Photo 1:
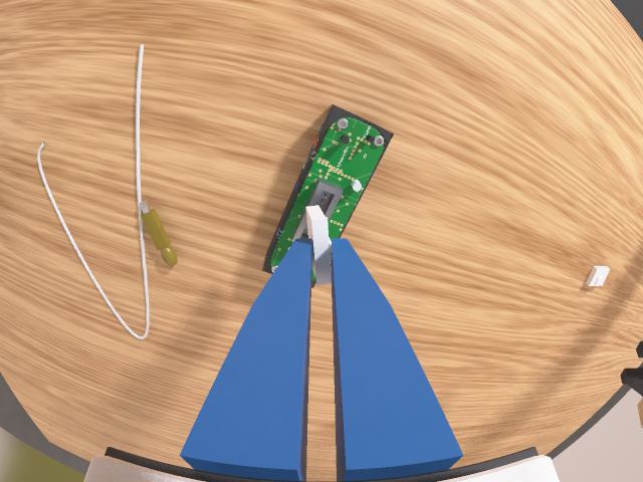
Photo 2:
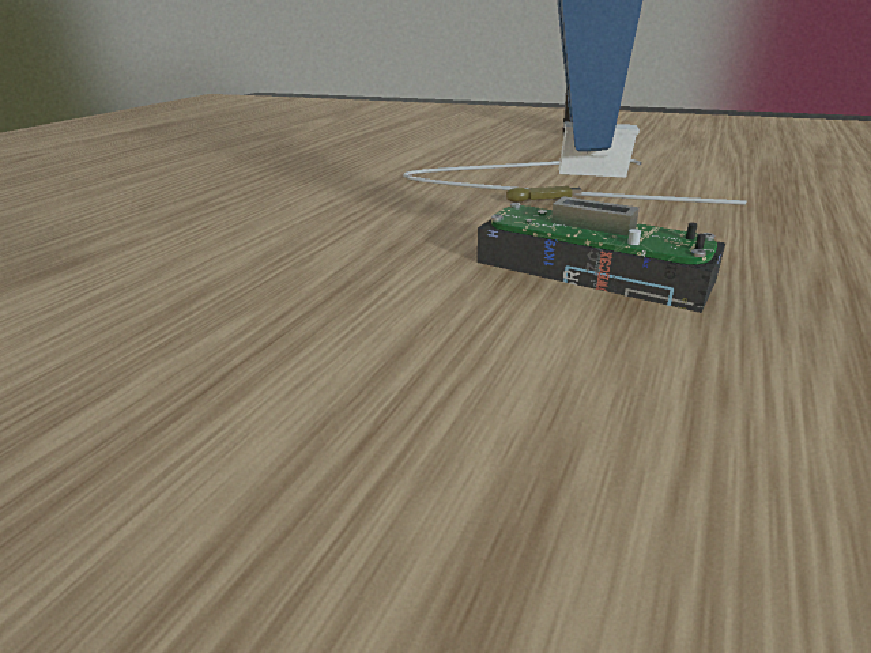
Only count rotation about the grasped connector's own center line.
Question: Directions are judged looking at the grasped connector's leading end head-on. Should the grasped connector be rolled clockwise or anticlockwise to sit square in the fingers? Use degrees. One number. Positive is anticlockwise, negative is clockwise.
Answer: 4

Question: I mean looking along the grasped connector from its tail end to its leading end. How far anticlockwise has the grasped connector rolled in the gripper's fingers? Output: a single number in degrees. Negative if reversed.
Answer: 4

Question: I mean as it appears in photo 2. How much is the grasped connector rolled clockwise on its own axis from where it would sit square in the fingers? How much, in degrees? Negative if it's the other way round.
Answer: -4
